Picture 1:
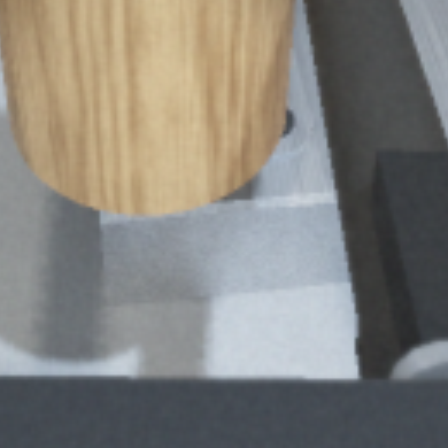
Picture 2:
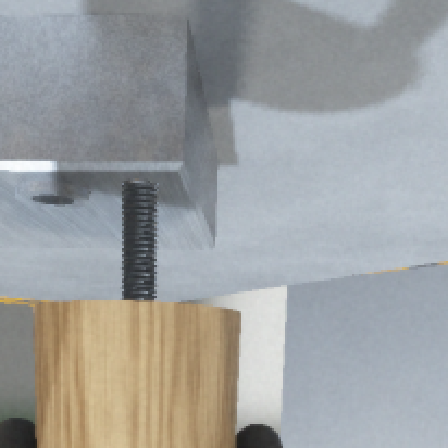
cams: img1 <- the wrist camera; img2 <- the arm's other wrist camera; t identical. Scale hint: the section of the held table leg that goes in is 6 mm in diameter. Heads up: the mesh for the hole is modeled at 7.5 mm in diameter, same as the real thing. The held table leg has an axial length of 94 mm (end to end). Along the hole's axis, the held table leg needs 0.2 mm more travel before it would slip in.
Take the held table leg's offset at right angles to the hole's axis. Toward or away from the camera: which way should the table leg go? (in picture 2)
Away from the camera
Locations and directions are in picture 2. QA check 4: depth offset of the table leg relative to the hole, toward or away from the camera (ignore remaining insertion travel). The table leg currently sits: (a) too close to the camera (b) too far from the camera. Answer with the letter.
a
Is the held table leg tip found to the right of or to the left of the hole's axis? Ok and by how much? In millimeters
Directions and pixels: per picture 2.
right, 14 mm
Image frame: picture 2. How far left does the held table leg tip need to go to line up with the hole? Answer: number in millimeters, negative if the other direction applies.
14
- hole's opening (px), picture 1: (268, 119)
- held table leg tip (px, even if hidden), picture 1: (152, 196)
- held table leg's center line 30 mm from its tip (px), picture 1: (147, 41)
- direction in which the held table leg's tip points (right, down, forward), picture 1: [-0.04, 0.73, 0.68]
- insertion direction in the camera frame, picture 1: [-0.04, 0.73, 0.68]
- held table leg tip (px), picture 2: (140, 183)
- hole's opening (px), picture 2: (53, 200)
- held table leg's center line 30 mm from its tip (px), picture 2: (138, 374)
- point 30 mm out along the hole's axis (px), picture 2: (53, 370)
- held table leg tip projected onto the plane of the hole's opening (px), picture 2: (140, 182)
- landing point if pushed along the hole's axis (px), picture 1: (152, 197)
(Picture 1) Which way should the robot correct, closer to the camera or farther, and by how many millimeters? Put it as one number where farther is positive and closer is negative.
+14 mm
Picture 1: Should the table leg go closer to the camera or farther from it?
Farther
